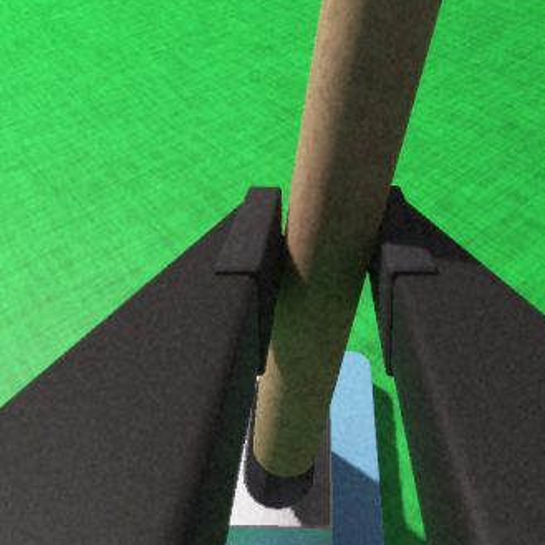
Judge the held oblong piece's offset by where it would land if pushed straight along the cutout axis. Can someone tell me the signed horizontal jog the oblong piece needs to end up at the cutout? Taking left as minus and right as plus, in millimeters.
-1.6 mm
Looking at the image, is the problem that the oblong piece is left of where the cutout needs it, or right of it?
It's right of it.
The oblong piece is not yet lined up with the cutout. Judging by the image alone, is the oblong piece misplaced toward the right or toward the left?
Toward the right
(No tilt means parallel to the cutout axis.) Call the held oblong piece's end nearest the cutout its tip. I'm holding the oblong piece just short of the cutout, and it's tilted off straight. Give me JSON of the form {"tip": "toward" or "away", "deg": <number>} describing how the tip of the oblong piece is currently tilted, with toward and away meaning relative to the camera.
{"tip": "toward", "deg": 6}
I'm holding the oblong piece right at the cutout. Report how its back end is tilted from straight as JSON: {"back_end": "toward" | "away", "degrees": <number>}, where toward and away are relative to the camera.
{"back_end": "away", "degrees": 6}
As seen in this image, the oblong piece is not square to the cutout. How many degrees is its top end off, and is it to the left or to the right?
11 degrees, to the right
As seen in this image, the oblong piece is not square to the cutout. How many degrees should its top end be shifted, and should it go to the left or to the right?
11 degrees, to the left
